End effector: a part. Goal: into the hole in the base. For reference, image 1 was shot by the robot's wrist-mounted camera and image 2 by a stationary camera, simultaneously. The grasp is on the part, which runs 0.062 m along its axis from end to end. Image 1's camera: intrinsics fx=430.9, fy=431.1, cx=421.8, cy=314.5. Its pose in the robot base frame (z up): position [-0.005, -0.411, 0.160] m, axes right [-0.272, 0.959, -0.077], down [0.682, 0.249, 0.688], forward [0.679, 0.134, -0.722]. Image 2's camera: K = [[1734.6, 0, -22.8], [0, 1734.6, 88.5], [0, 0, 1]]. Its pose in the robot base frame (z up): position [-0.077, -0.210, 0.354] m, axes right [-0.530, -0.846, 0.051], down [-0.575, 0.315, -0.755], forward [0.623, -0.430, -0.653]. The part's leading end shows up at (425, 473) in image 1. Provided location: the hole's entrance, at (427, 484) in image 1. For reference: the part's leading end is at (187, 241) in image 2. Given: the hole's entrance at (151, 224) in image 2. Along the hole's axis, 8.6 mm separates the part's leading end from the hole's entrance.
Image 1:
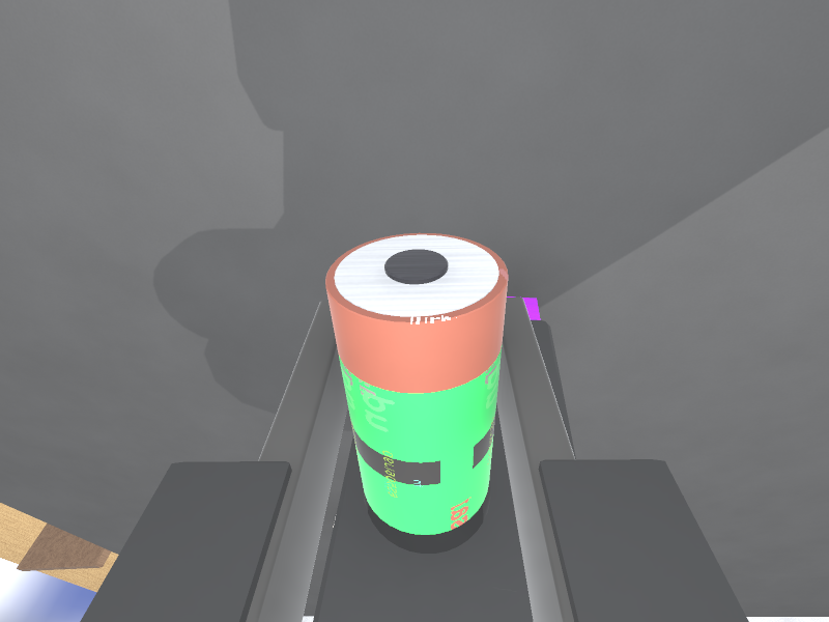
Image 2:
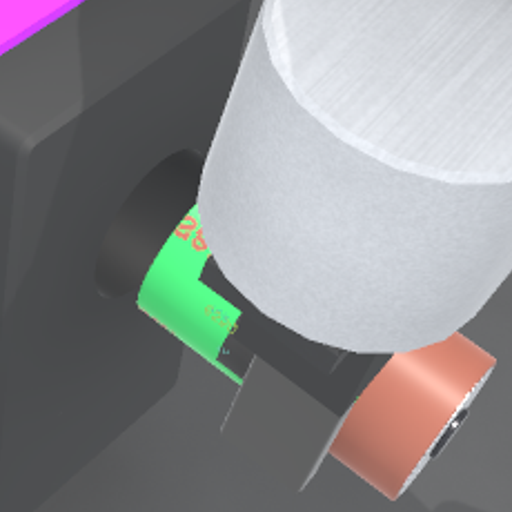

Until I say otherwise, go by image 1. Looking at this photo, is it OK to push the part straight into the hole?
Not yet. Swing the part's tail end 4° right and 9° toward the camera, pivoting on its tip. Move the part 1.0 mm away from the camera. Then guide it straight in.
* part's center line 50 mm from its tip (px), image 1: (418, 318)
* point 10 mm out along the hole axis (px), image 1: (428, 467)
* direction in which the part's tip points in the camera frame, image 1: [0.03, 0.82, 0.57]
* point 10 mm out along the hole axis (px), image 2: (190, 249)
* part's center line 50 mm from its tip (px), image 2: (397, 395)
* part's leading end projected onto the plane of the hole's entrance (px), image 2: (153, 219)
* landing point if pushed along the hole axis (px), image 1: (425, 488)
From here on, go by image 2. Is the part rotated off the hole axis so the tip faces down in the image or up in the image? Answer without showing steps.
up
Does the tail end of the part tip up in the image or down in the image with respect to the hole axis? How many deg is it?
down, 3°
